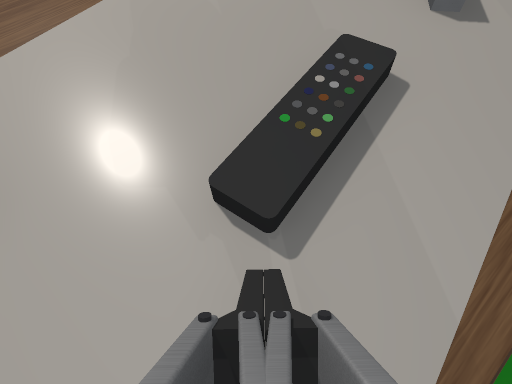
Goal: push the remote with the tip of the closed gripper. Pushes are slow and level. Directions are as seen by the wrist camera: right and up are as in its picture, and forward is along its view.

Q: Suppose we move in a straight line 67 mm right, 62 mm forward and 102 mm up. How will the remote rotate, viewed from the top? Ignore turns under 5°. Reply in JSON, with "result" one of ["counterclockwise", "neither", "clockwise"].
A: {"result": "neither"}

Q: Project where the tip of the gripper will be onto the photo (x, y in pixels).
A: [357, 117]

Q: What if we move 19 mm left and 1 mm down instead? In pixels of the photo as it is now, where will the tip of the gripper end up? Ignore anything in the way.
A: [226, 294]

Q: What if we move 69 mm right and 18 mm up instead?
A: [400, 256]

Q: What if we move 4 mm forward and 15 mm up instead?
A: [263, 260]

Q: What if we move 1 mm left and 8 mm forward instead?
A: [262, 287]

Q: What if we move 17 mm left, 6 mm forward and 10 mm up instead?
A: [230, 269]
